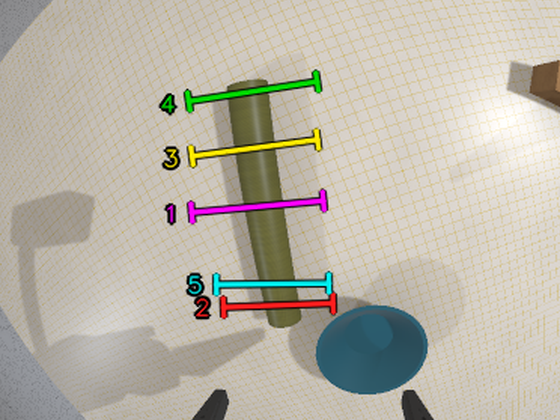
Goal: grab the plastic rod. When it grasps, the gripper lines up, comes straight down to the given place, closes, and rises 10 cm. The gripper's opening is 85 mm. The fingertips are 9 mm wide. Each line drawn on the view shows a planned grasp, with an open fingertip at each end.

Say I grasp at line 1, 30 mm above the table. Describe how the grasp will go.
The fingers miss it, and close on air.
